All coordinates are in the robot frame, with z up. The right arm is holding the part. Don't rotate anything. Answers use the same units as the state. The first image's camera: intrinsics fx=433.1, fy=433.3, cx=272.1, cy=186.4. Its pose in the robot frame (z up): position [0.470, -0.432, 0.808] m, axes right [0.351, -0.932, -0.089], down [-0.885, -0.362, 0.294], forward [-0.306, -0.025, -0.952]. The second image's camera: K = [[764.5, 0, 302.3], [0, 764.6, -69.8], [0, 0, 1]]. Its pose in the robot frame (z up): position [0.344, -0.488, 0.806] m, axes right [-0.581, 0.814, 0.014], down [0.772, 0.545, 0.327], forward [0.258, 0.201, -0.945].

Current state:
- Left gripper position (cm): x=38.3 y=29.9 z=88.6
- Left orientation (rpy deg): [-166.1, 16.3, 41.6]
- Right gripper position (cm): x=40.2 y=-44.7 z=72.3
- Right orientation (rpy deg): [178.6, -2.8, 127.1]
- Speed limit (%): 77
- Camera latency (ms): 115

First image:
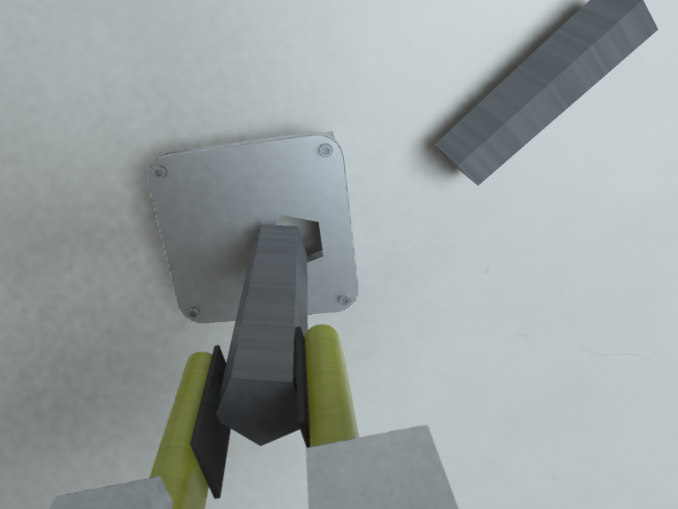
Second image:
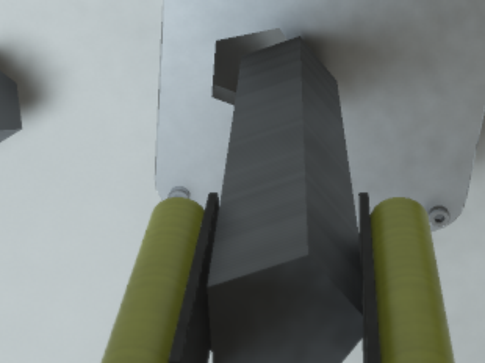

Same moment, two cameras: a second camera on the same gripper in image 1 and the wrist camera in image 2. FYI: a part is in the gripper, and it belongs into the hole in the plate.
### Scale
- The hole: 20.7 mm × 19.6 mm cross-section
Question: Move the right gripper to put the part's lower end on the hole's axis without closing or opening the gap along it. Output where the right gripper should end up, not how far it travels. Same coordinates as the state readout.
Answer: x=40.5 y=-45.2 z=72.3
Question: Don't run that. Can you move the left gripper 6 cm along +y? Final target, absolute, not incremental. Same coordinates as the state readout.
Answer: x=38.3 y=35.9 z=88.6
